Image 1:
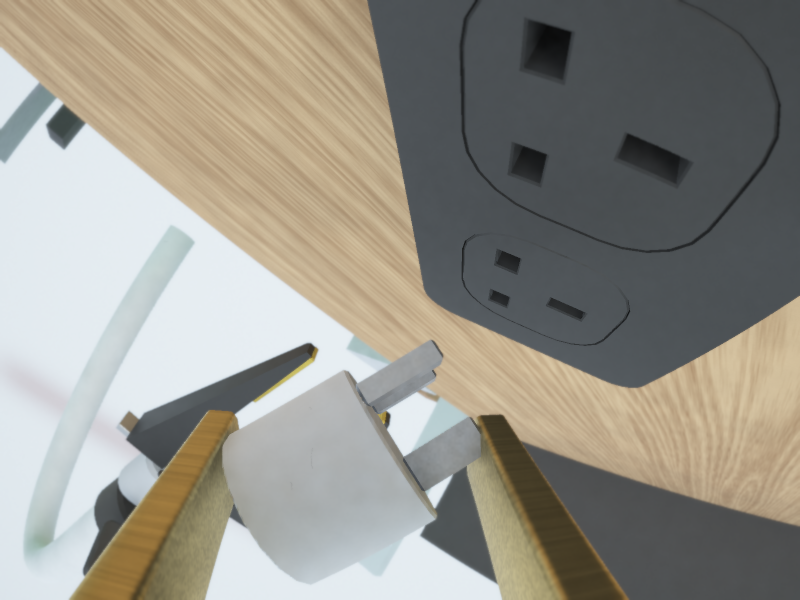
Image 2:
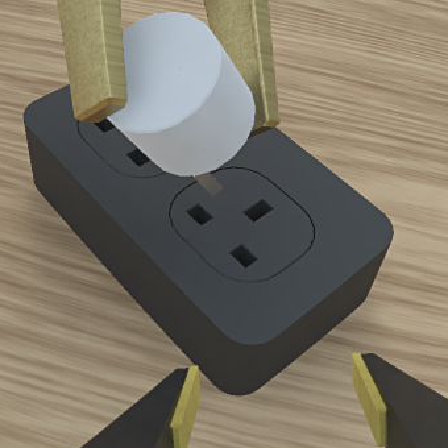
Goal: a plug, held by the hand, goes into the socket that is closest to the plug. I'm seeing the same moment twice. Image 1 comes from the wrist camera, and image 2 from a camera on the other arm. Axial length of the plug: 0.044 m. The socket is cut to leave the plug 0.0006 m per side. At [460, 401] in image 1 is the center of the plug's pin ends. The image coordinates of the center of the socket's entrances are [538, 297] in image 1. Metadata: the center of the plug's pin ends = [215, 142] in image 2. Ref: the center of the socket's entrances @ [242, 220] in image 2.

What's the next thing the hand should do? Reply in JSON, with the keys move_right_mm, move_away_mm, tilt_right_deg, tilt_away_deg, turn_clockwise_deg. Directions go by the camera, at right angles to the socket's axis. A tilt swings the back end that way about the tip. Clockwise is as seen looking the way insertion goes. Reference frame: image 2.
{"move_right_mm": 11.9, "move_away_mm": -2.8, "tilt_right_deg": 22, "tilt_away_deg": 22, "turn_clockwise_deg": -6}
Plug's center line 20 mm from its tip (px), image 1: [374, 453]
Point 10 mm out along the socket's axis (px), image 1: [523, 333]
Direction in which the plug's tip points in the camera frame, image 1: [0.85, -0.50, 0.15]
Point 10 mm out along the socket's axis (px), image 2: [245, 201]
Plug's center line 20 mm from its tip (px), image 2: [189, 111]
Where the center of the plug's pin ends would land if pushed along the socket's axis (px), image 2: [208, 209]
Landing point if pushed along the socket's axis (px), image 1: [522, 269]
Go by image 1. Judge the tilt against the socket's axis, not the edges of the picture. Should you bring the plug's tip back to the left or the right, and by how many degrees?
The left, 31°
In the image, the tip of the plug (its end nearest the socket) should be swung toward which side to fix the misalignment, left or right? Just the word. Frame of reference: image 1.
left
